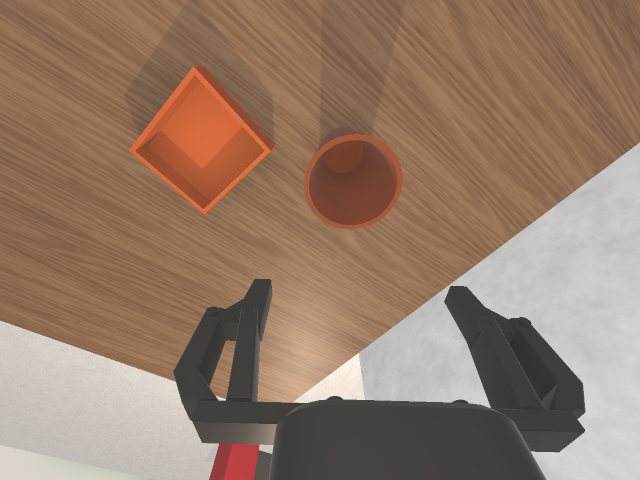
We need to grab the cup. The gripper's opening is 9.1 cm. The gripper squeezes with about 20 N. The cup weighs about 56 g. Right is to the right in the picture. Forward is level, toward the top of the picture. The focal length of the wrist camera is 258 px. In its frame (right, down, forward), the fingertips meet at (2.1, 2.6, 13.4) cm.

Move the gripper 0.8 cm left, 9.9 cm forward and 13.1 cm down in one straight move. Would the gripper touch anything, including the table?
No.

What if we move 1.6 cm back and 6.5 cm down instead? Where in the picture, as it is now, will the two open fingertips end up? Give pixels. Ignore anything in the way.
(288, 245) and (406, 249)

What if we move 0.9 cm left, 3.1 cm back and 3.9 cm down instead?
(272, 283) and (400, 287)
